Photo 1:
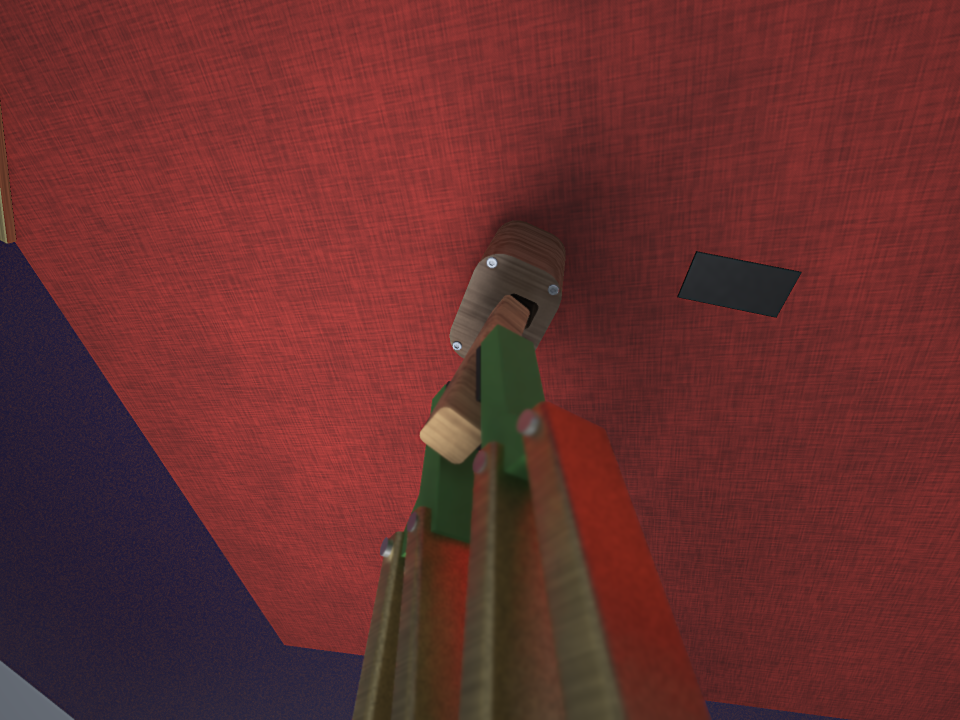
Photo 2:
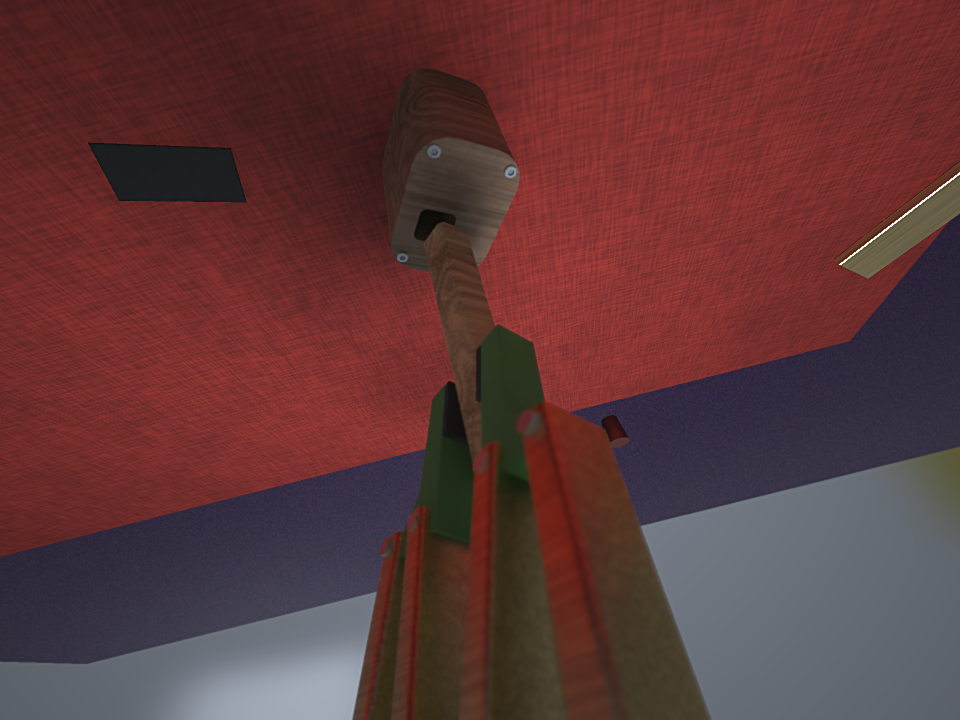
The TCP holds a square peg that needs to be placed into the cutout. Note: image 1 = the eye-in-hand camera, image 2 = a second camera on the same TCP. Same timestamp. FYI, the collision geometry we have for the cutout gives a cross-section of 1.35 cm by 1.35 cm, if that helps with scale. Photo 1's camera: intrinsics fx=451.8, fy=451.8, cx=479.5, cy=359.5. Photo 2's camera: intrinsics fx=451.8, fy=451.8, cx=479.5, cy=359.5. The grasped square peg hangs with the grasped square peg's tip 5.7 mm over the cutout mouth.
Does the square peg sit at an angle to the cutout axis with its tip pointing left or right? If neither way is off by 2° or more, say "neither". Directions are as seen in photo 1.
right
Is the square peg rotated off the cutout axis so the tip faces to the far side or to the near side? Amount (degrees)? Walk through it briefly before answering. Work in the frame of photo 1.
If it were straight, the square peg would be seen about 26° from end-on
It's seen about 22° from end-on
Its tail end leans 26 - 22 = 4° to the near side, so its tip points to the far side
Answer: 4° to the far side
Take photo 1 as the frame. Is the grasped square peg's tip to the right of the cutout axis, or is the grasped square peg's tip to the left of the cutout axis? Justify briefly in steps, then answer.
Tip at [510, 313], cutout at [519, 311]
Gap along the axis ≈ 5.7 mm
Pushed straight in, it lands at [511, 308]
Its miss has a component of 7.9 px left
Scale that way ≈ 2.39 px/mm
Offset = 7.9 / 2.39 = 3.3 mm
Answer: left
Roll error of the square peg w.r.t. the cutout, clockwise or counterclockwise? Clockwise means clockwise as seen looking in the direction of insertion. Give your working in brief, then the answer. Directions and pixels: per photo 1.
Across its tip, its midline runs from [497, 304] to [522, 323]
Matched to the cutout, that would run from [496, 307] to [524, 320]
So it's rolled about 14° clockwise
Answer: clockwise
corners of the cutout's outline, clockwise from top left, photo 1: [510, 291], [540, 304], [527, 330], [498, 318]
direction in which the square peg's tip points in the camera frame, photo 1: [0.22, -0.43, 0.88]
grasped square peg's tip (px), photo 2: [445, 239]
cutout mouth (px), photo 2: [434, 227]
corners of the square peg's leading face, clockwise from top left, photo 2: [440, 220], [469, 232], [450, 256], [421, 246]
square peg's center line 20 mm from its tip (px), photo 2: [456, 280]
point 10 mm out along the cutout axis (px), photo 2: [438, 244]
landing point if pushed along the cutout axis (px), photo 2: [443, 229]
